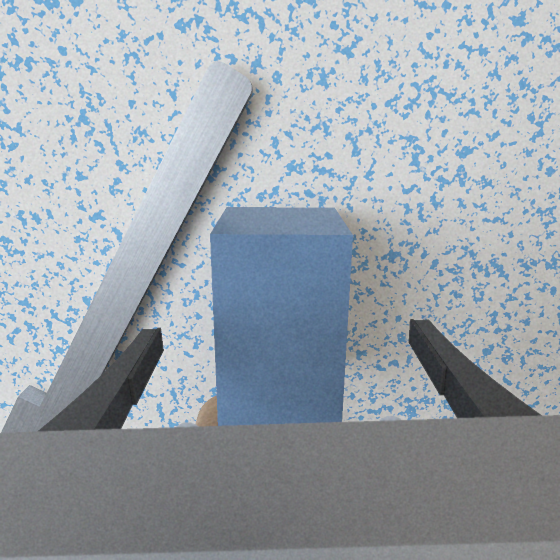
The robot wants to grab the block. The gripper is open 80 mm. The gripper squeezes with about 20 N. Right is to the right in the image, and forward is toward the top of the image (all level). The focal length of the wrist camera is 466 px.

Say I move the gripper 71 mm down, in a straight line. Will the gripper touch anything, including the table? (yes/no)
yes

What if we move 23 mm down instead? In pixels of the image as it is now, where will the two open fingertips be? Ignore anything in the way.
[177, 311] and [392, 304]

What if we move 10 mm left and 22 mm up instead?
[108, 373] and [394, 364]

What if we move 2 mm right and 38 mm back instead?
[176, 436] and [404, 429]
